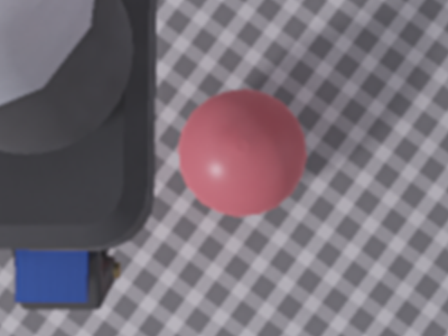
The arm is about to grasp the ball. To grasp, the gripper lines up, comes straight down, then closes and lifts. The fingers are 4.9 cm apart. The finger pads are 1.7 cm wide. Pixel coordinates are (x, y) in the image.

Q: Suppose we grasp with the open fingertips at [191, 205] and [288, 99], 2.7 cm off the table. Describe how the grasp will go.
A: It's held firmly, and lifts cleanly.
